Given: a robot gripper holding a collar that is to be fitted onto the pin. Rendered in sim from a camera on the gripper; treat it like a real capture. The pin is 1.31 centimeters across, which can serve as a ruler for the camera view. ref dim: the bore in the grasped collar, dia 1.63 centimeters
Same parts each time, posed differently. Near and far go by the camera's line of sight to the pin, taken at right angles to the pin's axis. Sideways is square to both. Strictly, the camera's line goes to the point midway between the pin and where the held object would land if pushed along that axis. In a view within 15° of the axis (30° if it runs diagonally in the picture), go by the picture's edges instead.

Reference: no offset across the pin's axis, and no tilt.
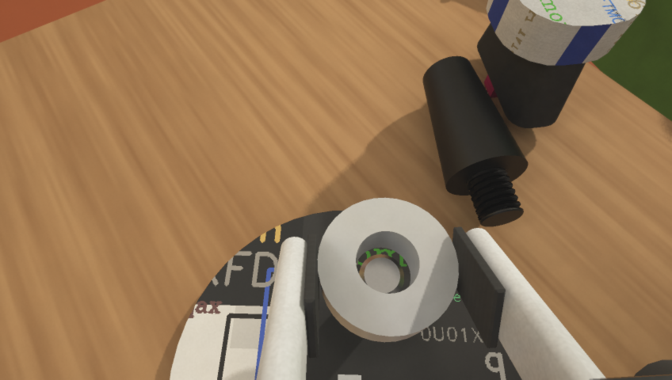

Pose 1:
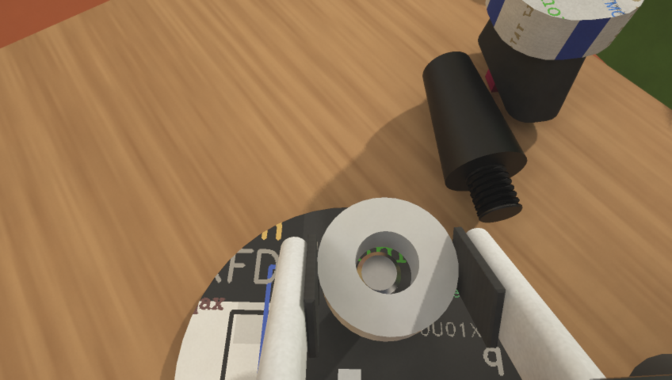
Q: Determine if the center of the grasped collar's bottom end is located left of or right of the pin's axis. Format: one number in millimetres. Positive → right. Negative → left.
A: 0.9

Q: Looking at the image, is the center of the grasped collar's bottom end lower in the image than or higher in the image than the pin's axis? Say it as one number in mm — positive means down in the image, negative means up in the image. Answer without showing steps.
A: 0.9

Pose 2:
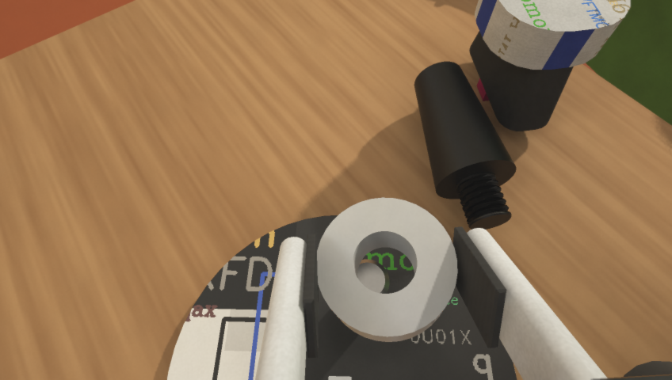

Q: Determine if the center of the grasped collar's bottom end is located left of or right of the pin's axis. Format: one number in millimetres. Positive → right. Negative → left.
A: 5.1

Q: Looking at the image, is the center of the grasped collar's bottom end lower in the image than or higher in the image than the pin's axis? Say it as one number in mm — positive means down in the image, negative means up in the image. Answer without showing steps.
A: -0.4

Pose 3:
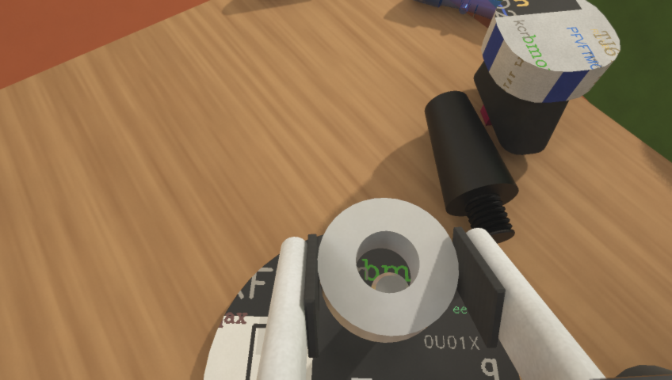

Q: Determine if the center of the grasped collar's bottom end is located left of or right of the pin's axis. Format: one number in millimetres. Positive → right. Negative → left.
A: -4.9

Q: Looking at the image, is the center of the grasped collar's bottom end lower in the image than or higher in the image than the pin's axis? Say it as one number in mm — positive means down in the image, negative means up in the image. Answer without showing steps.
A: 0.2

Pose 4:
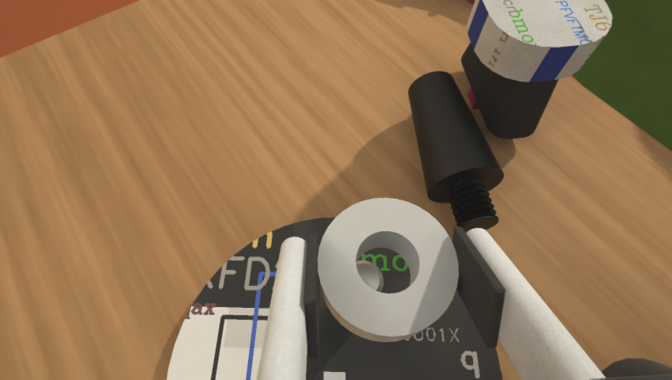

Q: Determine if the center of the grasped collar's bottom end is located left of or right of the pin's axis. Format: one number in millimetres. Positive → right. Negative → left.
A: 4.9

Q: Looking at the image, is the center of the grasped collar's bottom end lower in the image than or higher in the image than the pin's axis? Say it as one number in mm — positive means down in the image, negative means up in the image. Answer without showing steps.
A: 1.1

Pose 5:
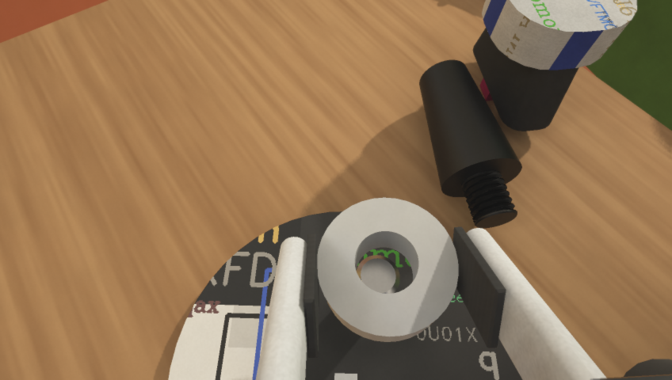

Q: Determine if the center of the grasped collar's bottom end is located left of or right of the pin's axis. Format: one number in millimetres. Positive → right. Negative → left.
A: 1.5
